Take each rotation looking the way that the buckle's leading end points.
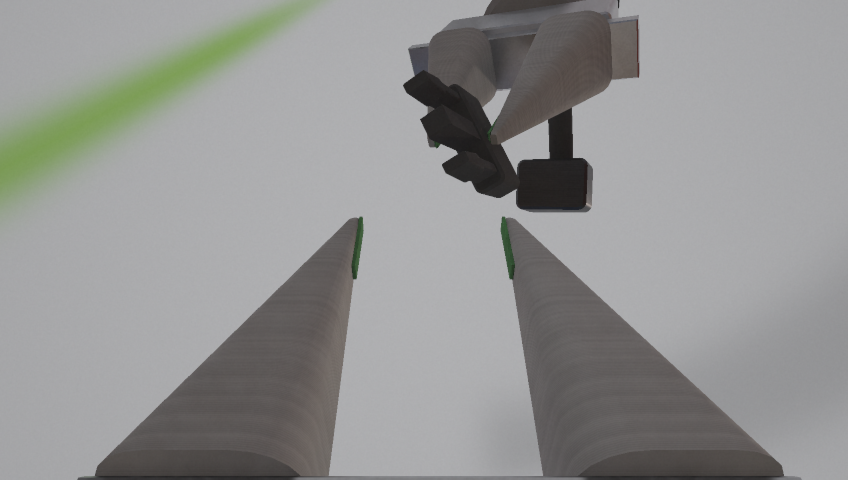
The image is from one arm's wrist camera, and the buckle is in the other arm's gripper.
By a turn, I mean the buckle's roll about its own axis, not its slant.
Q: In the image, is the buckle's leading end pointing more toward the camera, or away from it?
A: Toward
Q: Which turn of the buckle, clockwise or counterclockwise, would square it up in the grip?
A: Counterclockwise
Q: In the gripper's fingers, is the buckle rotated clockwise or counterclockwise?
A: Clockwise
